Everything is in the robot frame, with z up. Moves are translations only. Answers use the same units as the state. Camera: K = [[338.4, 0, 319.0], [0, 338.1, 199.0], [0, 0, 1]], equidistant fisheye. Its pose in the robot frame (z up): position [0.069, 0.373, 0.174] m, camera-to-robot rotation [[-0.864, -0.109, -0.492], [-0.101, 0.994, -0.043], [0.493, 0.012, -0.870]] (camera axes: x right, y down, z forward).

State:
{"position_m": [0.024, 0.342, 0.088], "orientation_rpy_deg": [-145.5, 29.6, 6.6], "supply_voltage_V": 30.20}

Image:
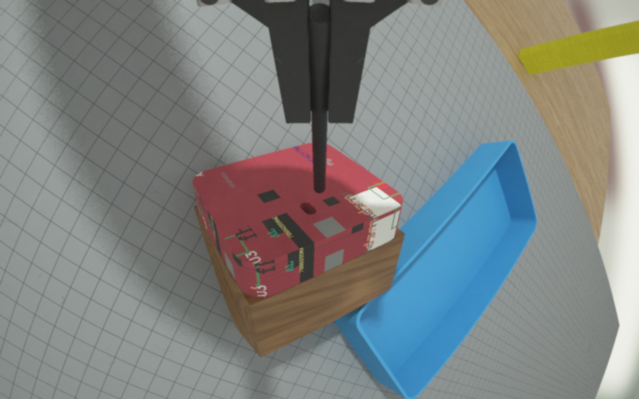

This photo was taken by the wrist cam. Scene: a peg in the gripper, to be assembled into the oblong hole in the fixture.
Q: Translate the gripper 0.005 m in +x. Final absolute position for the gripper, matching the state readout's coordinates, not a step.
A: [0.029, 0.342, 0.088]
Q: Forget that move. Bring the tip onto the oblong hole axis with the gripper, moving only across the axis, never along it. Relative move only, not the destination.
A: [0.004, 0.001, -0.002]
